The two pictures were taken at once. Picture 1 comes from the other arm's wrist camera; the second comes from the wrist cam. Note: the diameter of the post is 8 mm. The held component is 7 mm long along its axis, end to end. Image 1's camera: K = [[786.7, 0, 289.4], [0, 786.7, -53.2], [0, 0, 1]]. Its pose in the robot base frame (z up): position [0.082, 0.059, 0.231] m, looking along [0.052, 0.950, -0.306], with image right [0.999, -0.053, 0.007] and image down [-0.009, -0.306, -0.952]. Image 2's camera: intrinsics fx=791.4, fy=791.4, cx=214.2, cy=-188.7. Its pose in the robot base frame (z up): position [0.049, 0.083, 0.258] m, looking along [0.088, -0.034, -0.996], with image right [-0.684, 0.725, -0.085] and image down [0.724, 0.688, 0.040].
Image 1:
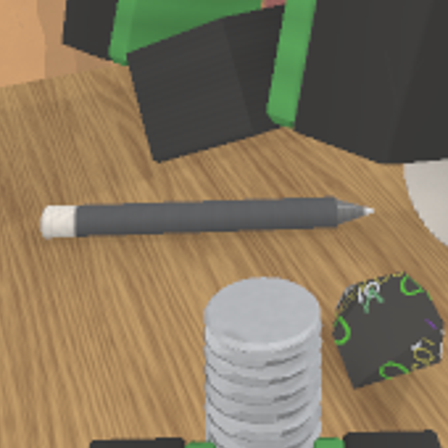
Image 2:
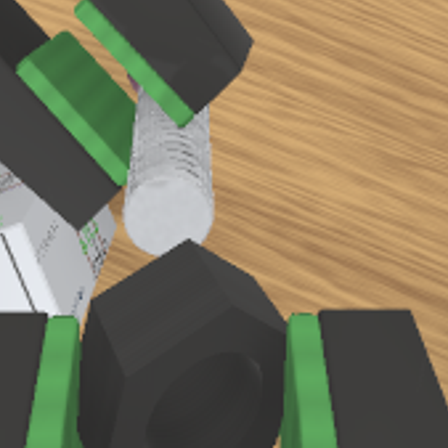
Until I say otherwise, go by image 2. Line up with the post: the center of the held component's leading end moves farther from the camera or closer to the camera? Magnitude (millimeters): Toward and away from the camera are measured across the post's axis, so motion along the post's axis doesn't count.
0.0 mm
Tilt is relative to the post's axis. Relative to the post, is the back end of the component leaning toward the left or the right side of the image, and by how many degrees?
Toward the right side, 26 degrees
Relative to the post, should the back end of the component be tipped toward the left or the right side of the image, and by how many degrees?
Toward the left side, 26 degrees
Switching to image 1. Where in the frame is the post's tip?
(262, 308)
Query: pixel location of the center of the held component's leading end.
(260, 131)
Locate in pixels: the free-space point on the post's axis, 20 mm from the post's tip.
(260, 14)
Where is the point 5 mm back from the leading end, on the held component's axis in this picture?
(239, 55)
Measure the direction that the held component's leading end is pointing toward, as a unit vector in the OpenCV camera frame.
[0.28, 0.94, -0.19]
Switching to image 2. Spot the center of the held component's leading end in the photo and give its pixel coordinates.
(163, 332)
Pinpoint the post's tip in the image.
(168, 218)
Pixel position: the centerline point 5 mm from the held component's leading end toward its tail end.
(193, 390)
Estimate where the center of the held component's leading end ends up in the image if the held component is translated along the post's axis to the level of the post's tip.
(168, 218)
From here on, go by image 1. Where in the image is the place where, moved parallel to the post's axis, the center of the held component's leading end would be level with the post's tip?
(262, 308)
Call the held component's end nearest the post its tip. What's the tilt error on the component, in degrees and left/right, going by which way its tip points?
16° right
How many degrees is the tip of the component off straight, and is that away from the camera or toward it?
21°, toward the camera
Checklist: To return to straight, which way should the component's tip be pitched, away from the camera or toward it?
The tip should be pitched 21° away from the camera.
